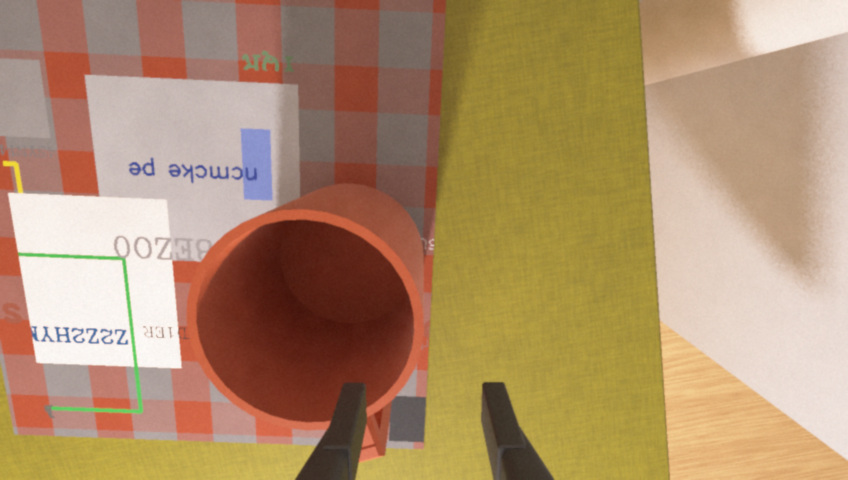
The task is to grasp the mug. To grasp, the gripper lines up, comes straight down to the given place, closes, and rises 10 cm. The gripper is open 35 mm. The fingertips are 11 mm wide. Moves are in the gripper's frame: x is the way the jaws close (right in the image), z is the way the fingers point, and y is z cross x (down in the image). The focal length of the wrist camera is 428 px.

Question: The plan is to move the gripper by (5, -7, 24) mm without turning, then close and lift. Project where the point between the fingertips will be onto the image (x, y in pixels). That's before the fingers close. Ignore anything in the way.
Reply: (436, 344)

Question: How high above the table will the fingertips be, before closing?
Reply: 101 mm

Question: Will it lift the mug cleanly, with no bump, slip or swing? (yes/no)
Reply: no

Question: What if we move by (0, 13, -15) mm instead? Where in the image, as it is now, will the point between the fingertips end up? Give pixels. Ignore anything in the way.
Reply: (424, 476)

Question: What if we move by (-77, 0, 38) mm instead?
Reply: (227, 346)

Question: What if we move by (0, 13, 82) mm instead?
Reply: (423, 328)

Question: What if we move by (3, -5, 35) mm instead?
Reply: (430, 337)

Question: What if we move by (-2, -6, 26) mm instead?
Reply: (418, 346)

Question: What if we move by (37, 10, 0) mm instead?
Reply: (544, 431)

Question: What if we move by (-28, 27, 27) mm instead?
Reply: (349, 425)
